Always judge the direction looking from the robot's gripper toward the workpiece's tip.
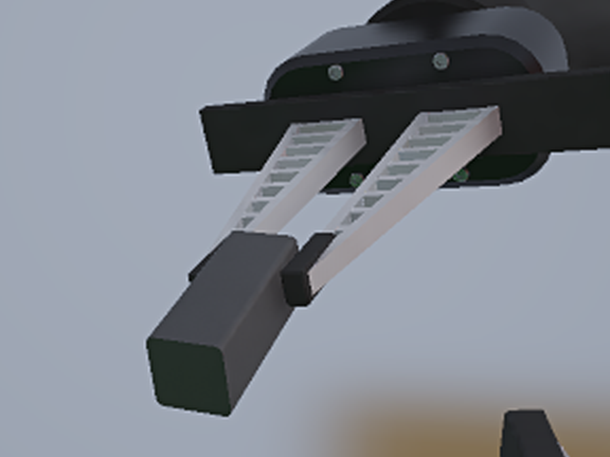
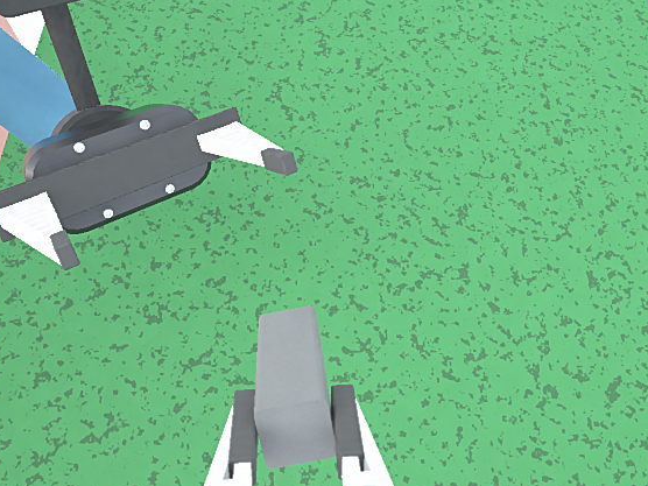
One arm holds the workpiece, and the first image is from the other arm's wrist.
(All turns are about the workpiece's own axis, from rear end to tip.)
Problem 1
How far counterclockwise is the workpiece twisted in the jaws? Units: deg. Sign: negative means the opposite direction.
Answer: 8
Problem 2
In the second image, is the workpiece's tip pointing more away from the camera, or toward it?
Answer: Away
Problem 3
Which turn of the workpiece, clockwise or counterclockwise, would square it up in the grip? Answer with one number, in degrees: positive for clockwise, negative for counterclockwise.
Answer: 8
